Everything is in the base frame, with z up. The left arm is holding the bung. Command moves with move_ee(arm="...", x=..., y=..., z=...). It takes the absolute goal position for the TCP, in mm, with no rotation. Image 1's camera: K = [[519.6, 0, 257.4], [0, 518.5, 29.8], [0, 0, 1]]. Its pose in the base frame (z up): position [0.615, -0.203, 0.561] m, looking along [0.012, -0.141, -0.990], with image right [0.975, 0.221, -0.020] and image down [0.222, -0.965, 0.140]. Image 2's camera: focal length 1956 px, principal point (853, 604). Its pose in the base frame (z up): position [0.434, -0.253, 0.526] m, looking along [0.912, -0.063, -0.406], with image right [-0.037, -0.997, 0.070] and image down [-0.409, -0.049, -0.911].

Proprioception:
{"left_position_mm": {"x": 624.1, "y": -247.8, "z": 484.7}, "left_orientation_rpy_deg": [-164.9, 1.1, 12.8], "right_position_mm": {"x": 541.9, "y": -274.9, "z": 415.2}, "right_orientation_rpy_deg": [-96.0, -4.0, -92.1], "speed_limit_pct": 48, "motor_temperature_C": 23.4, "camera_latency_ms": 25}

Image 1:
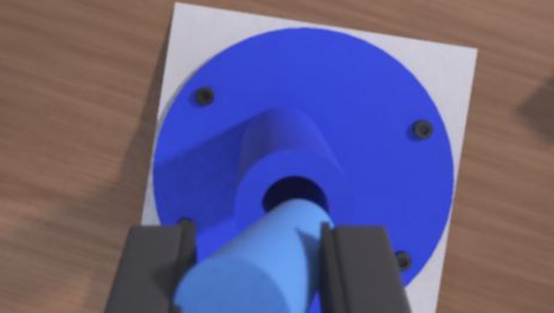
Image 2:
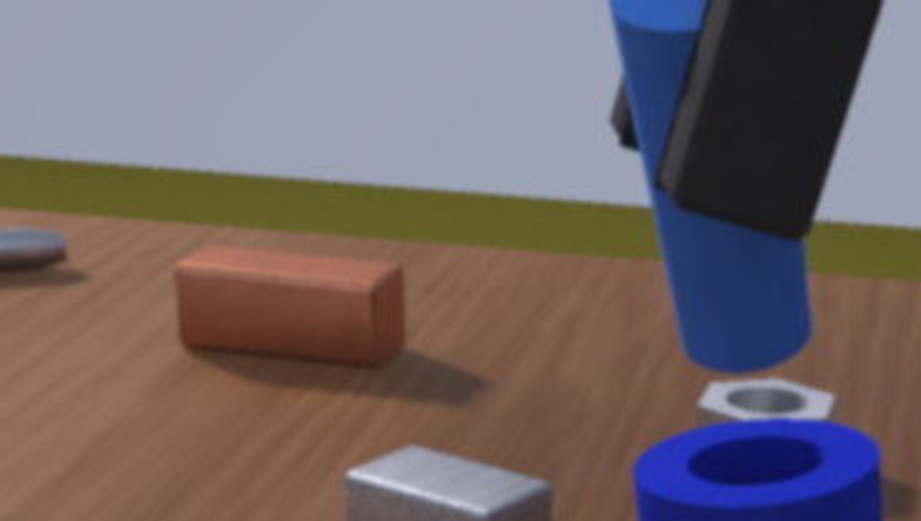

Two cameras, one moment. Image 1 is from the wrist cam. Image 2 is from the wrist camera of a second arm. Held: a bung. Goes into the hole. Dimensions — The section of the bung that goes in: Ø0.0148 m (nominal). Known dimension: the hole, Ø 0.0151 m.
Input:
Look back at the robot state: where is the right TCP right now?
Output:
{"x": 541.9, "y": -274.9, "z": 415.2}
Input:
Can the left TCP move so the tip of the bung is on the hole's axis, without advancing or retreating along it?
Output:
move_ee(arm="left", x=624.1, y=-247.7, z=484.7)
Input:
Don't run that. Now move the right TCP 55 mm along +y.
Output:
move_ee(arm="right", x=541.9, y=-219.9, z=415.2)
